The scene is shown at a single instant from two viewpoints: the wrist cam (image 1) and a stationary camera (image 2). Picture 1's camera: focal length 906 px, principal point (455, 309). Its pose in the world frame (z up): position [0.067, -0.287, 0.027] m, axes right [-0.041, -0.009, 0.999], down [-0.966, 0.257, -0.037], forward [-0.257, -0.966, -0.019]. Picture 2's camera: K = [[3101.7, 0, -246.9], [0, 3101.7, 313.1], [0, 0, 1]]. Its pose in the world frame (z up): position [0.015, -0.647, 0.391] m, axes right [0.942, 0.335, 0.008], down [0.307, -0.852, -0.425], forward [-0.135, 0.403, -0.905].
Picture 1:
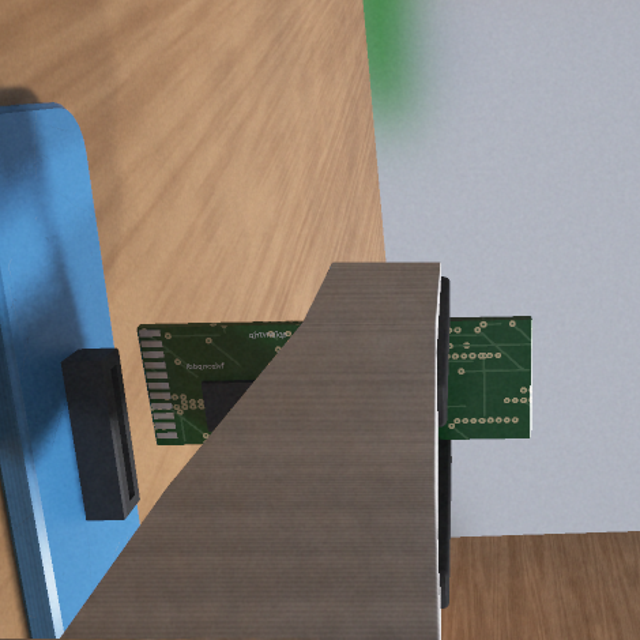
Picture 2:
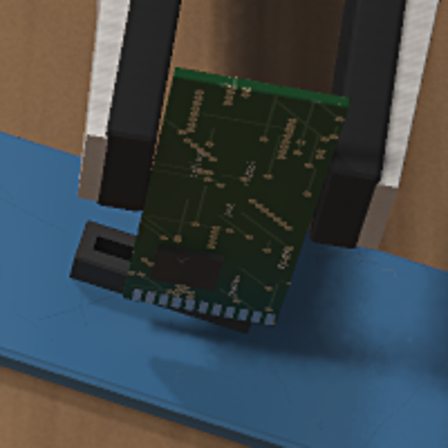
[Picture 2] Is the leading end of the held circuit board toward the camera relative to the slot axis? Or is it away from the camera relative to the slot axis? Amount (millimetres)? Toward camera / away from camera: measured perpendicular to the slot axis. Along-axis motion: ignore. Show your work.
Picture 2: tip at (199, 308), slot at (170, 266)
Picture 1: tip at (147, 386), slot at (123, 433)
Let g be the gap along the axis, d the offset away from picture 2's camera, and s the offset to the right in picture 2
s ≈ 6.0 mm
In picture 2 it looks -4.8 mm out along the axis: 0.46 g + 0.89 d - 0.01 s = -4.8
In picture 1 it looks 4.0 mm out along the axis: 0.93 g - 0.34 d - 0.14 s = 4.0
Solving: g = 2.7 mm, d = -6.7 mm
Answer: toward, 6.7 mm

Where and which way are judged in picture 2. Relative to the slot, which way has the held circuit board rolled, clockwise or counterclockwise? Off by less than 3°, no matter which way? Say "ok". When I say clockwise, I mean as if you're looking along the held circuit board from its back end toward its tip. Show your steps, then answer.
Across its tip, its midline runs from (123, 294) to (275, 322)
Matched to the slot, that would run from (125, 285) to (273, 331)
So it's rolled about 8° counterclockwise
Answer: counterclockwise

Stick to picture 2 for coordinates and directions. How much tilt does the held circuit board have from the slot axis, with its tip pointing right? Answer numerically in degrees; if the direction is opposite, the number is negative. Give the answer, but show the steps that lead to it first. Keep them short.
Tip at (199, 308)
50 mm back along its center line: (244, 149)
If it were straight, that would be at (250, 151)
The difference has a component of 6.4 px left
At about 7.43 px/mm, that's 6.4 / 7.43 = 0.9 mm
Its back end leans asin(0.9 / 50) = 1° that way, so its tip points right
Answer: +1
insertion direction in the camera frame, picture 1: [-1.00, 0.04, 0.02]
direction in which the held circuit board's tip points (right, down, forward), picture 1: [-1.00, 0.02, 0.01]
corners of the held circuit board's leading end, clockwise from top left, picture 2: (124, 289), (276, 317), (275, 327), (122, 298)
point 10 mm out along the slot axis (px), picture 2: (179, 237)
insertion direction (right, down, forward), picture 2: [-0.01, 0.42, 0.91]
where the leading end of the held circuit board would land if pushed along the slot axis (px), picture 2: (196, 316)
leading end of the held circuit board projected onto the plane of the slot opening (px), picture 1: (132, 386)

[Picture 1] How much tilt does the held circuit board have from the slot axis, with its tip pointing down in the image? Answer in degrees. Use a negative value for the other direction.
-1
